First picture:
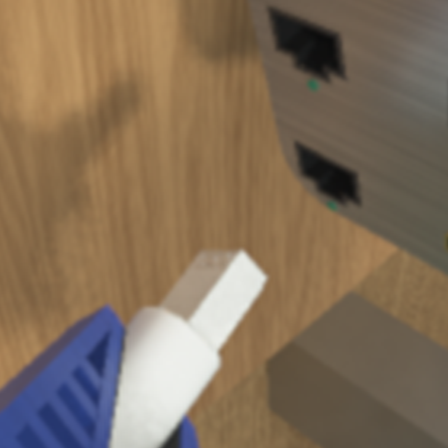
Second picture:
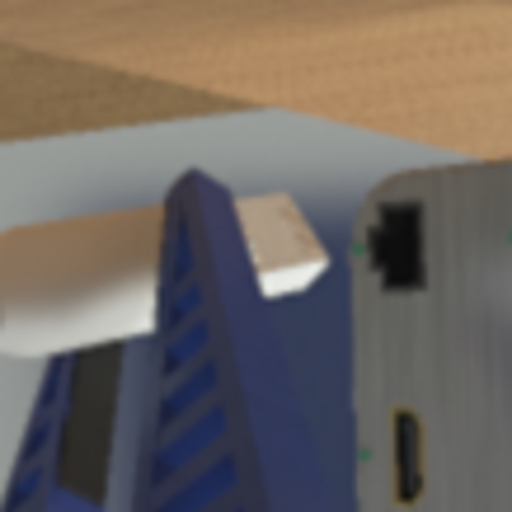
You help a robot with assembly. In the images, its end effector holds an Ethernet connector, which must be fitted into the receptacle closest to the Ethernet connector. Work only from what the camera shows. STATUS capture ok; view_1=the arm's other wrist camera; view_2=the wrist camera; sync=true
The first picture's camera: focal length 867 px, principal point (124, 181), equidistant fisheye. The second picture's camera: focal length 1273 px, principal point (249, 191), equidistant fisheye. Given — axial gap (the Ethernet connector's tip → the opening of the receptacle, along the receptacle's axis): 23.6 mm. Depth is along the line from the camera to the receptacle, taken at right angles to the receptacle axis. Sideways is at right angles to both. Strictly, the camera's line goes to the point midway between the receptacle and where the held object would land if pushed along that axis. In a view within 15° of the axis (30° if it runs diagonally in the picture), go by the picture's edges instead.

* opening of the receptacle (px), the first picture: (327, 173)
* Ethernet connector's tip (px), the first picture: (233, 263)
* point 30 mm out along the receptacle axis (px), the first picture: (209, 290)
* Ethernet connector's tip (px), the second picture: (296, 239)
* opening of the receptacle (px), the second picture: (401, 246)
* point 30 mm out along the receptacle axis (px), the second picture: (266, 243)
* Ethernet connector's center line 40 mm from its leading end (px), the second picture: (60, 285)
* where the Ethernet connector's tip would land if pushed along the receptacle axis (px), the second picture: (400, 242)
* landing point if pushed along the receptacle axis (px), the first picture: (325, 173)
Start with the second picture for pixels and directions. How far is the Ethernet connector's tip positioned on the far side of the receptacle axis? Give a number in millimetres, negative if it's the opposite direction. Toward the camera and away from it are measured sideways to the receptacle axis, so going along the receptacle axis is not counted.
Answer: 0.3
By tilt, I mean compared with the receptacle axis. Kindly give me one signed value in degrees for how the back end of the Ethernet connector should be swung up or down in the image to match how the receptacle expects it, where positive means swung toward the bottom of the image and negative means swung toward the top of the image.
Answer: -9°
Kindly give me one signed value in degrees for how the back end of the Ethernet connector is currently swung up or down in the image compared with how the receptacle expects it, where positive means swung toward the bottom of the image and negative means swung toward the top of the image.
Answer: +9°
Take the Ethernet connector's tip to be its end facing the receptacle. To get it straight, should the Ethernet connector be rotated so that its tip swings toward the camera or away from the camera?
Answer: Away from the camera
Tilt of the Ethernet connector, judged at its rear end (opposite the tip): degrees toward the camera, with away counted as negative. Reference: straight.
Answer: -2°
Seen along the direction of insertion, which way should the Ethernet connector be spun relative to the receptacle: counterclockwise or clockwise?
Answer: It should be spun clockwise.
